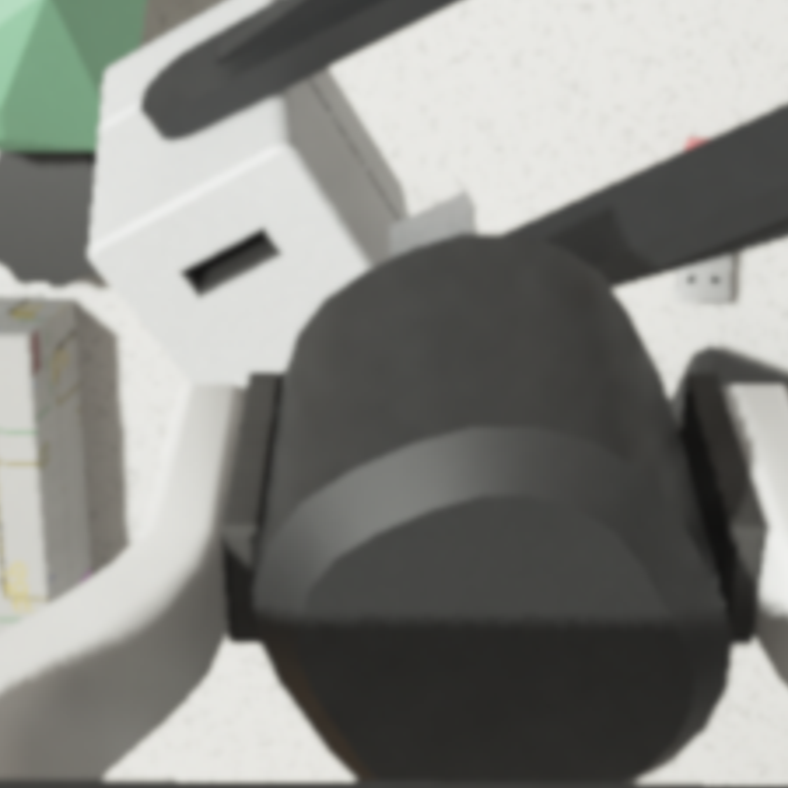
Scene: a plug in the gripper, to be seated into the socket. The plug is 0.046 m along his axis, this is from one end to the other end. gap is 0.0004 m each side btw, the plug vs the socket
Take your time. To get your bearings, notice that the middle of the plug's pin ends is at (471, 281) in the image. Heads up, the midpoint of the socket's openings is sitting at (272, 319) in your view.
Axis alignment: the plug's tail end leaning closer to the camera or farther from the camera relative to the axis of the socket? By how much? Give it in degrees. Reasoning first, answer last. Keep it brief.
If it were straight, the plug would be seen about 34° from end-on
It's seen about 26° from end-on
Its tail end leans 34 - 26 = 8° closer to the camera, so its leading end points farther from the camera
So: Closer, 8 deg
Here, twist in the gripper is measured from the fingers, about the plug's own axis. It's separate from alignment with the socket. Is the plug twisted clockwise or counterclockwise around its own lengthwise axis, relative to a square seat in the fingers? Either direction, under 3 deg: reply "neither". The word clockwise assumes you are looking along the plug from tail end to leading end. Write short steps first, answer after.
Across its leading end, its midline runs from (434, 298) to (508, 264)
Square in the fingers, that would run from (429, 281) to (512, 281)
So it's rolled about 28° counterclockwise
So: Counterclockwise
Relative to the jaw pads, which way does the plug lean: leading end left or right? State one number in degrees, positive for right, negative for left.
0
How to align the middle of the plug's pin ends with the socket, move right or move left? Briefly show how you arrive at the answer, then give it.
Leading end at (471, 281), socket at (272, 319)
Gap along the axis ≈ 5.6 mm
Pushed straight in, it lands at (461, 242)
Its miss has a component of 198.7 px right
Scale that way ≈ 12.53 px/mm
Offset = 198.7 / 12.53 = 15.9 mm
So: Left
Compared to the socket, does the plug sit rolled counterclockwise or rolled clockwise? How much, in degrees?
Clockwise, 1 deg
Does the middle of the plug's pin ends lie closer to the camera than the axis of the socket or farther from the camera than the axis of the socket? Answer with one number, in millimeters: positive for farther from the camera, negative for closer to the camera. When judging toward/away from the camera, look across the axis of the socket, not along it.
-4.5
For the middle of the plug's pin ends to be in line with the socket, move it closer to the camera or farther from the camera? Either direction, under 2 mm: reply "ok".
Farther
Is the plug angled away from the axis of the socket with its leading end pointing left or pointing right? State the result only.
Right
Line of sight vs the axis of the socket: 34 deg
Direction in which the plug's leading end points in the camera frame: [0.02, -0.52, 0.86]
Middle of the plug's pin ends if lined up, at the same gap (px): (275, 360)
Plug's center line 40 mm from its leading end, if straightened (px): (564, 663)
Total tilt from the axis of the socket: 10 deg
